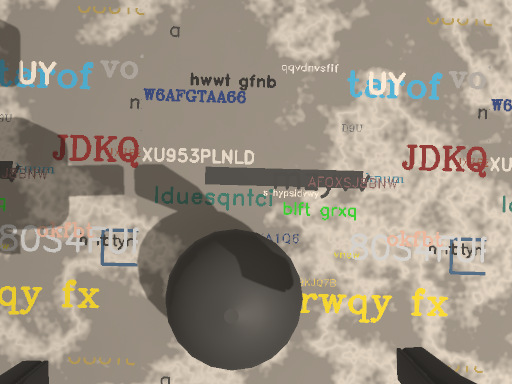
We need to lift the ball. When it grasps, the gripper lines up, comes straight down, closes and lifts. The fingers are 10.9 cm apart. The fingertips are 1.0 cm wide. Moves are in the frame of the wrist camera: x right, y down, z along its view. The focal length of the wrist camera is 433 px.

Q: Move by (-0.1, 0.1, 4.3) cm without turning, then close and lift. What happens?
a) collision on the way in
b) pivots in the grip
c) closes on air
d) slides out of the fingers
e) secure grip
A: c
